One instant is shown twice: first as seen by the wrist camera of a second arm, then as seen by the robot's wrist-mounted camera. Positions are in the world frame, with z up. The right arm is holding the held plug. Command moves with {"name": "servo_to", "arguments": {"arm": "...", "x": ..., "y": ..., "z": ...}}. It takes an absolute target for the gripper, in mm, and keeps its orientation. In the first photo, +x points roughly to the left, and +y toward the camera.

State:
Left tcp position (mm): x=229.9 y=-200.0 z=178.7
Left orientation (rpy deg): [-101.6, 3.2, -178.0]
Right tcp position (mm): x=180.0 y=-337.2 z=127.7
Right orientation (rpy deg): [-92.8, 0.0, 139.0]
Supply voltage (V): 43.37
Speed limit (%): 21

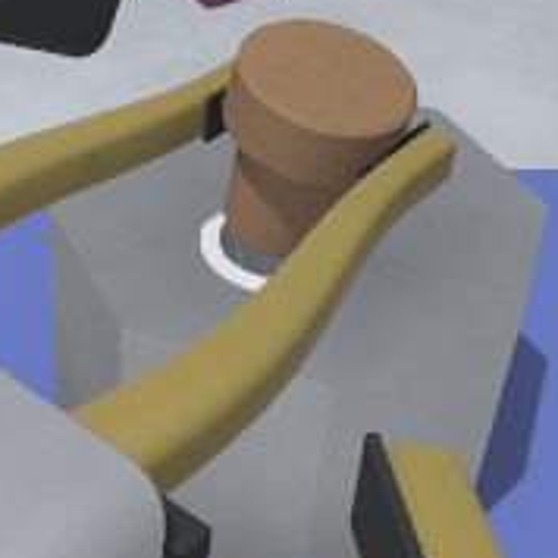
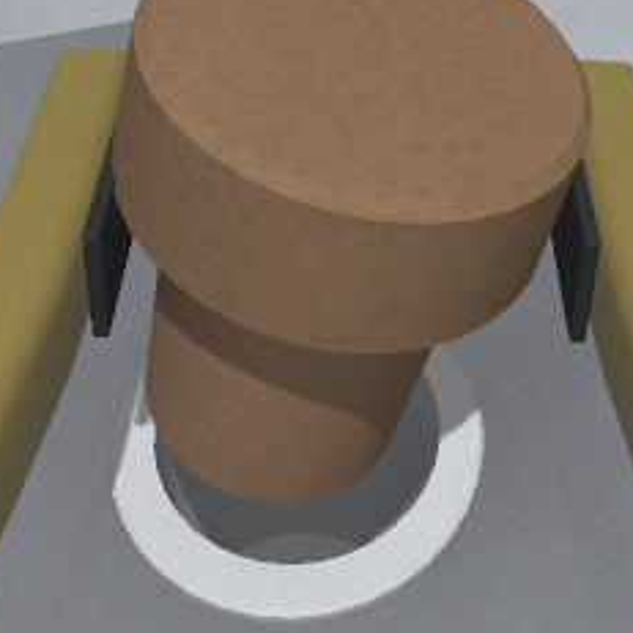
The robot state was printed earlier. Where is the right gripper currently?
x=180.0 y=-337.2 z=127.7
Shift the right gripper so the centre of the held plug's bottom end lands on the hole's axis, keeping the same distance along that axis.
{"name": "servo_to", "arguments": {"arm": "right", "x": 179.2, "y": -334.7, "z": 127.7}}
